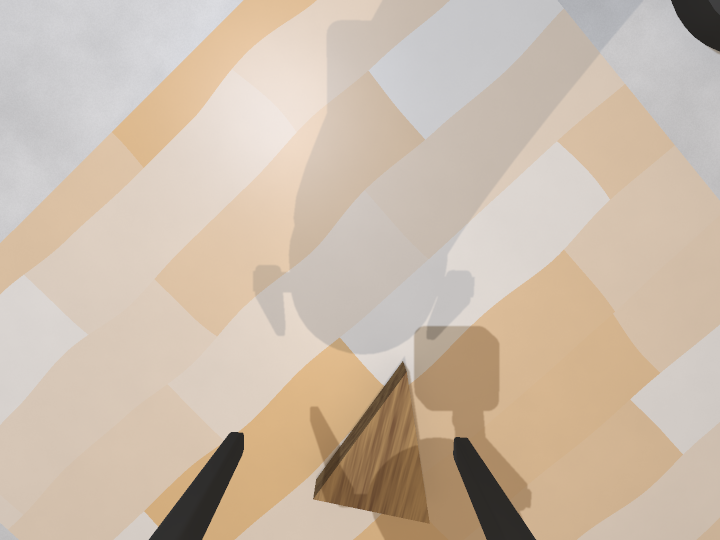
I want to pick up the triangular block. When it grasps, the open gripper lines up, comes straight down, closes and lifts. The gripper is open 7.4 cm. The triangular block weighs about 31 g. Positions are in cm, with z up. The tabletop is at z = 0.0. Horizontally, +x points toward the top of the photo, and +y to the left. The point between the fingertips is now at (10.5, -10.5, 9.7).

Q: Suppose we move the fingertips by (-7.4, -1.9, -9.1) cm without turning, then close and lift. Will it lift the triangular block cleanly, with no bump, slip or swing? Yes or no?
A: No

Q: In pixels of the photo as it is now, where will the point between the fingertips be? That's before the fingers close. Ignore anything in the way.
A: (384, 482)

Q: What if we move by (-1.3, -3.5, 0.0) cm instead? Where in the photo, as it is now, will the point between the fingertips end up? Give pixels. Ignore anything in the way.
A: (447, 477)

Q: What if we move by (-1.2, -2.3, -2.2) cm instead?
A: (407, 444)

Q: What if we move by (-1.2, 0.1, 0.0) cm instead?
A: (346, 476)
